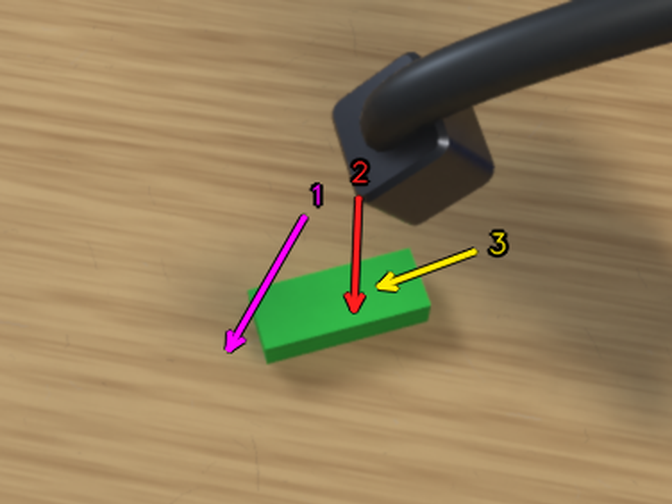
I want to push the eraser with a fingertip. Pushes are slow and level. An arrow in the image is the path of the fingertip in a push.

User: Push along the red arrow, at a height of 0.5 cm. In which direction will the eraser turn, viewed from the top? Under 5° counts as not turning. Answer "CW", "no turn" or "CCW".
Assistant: CW

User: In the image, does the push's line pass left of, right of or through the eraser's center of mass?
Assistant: Right of it

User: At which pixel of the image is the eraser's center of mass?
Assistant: [338, 305]

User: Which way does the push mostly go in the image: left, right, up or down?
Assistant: down
